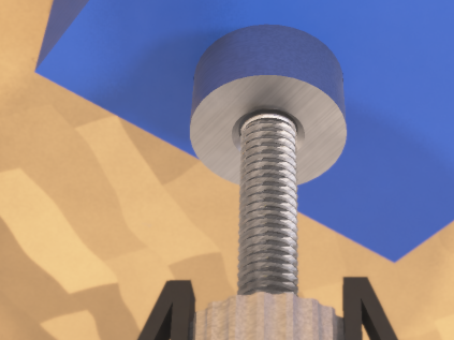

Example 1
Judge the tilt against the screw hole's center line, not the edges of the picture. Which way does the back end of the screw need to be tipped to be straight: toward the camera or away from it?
The back end needs to be tipped toward the camera.

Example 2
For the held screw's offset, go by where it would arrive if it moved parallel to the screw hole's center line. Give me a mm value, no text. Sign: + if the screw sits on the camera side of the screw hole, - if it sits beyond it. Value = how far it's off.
2.9
